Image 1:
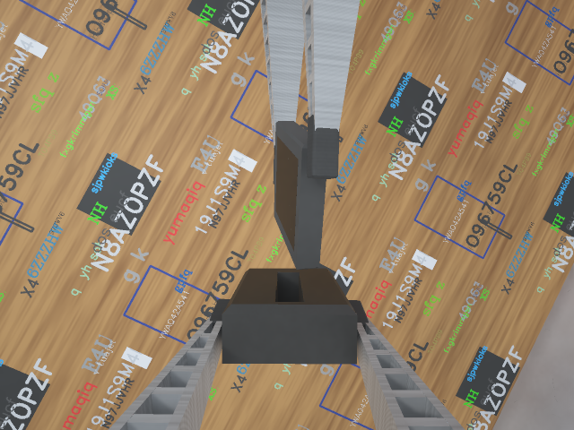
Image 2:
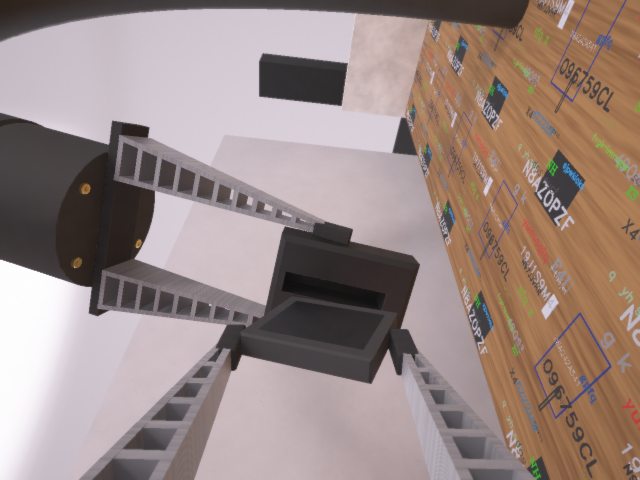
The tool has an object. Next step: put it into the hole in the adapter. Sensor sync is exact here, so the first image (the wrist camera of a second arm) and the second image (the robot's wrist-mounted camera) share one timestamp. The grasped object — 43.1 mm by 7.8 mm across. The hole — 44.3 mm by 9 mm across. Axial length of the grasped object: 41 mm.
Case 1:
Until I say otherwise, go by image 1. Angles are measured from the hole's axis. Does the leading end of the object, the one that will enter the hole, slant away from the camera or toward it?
away
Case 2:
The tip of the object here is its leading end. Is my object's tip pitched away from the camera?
Yes.
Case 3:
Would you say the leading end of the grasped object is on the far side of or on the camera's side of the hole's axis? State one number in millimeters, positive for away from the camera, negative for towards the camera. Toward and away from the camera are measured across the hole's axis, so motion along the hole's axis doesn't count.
3.3
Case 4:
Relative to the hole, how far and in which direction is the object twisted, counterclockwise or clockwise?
It's twisted 11.7° counterclockwise.
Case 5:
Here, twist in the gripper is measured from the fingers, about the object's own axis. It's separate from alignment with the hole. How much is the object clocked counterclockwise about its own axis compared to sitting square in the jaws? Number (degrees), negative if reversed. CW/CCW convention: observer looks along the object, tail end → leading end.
-0.5
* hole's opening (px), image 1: (289, 284)
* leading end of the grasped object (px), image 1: (293, 240)
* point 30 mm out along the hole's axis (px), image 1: (289, 204)
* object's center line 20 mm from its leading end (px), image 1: (295, 190)
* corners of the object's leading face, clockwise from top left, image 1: (275, 218), (290, 217), (316, 268), (297, 269)
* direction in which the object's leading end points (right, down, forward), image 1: [-0.03, 0.92, 0.40]
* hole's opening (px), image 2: (334, 292)
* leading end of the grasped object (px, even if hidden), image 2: (342, 313)
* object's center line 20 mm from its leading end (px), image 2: (325, 331)
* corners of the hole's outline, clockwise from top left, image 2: (286, 271), (386, 294), (380, 313), (281, 291)
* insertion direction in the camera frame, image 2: [0.00, -0.23, 0.97]
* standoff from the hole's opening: 16.3 mm
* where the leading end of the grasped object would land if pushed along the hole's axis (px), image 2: (340, 297)
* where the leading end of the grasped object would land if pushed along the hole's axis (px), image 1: (293, 282)
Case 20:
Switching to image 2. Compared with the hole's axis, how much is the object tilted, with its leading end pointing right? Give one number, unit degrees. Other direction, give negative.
20.0
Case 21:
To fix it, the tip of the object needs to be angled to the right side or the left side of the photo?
It needs to be angled to the left side.
